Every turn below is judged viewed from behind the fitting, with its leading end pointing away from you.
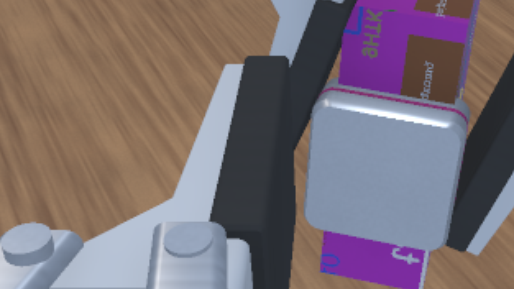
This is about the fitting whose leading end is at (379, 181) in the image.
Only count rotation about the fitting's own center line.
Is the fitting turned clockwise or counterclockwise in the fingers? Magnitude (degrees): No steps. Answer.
clockwise, 16°
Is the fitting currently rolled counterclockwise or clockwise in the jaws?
clockwise
